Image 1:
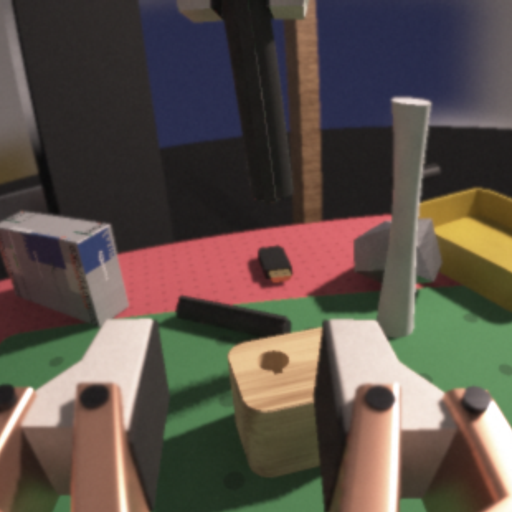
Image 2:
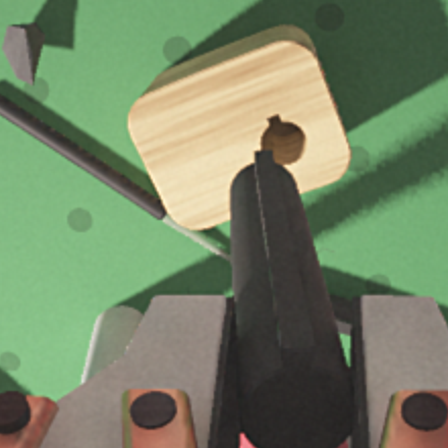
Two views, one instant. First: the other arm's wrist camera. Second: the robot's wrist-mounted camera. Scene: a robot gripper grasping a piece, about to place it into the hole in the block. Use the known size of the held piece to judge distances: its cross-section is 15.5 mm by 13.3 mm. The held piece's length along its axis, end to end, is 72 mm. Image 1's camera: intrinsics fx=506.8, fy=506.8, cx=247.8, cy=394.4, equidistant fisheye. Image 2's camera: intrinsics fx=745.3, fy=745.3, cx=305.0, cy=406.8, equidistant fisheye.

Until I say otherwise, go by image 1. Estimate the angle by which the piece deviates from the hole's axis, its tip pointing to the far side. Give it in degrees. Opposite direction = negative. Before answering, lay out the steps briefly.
If it were straight, the piece would be seen about 71° from end-on
It's seen about 71° from end-on
Its tail end leans 71 - 71 = 0°
Answer: 0
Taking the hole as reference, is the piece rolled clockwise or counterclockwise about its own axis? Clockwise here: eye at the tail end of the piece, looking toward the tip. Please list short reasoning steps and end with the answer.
Across its tip, its midline runs from [251, 196] to [293, 192]
Matched to the hole, that would run from [252, 198] to [292, 190]
So it's rolled about 20° clockwise
Answer: clockwise
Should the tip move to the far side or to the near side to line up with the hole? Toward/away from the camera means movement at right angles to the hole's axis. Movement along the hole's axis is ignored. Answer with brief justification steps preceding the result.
Image 1: tip at [272, 194], hole at [272, 360]
Image 2: tip at [263, 192], hole at [283, 143]
Let g be the gap along the axis, d the offset away from image 1's camera, and s the offset to the right in image 1
s ≈ 3.2 mm
In image 1 it looks 52.7 mm out along the axis: 0.79 g + 0.62 d - 0.01 s = 52.7
In image 2 it looks 9.4 mm out along the axis: 0.27 g + 0.96 d + 0.08 s = 9.4
Solving: g = 76.1 mm, d = -11.9 mm
Answer: far side
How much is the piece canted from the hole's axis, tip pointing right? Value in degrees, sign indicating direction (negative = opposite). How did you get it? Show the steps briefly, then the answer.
Tip at [272, 194]
50 mm back along its center line: [250, 38]
If it were straight, that would be at [262, 37]
The difference has a component of 11.7 px left
At about 3.55 px/mm, that's 11.7 / 3.55 = 3.3 mm
Its tail end leans asin(3.3 / 50) = 4° that way, so its tip points right
Answer: 4
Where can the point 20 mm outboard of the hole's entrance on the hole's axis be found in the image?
[270, 320]
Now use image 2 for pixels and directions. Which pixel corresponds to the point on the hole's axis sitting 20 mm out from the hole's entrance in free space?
[284, 163]
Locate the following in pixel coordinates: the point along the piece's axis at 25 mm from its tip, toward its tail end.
[271, 244]
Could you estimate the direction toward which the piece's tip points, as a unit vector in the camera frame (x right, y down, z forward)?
[-0.10, -0.59, 0.80]
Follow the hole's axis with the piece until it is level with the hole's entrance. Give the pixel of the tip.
[267, 105]
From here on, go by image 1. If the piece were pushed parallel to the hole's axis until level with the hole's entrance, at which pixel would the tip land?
[281, 378]
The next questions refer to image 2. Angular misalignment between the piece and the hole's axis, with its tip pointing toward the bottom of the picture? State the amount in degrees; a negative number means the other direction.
0
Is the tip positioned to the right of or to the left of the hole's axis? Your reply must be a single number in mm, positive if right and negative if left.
-4.5
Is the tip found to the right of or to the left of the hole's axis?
left
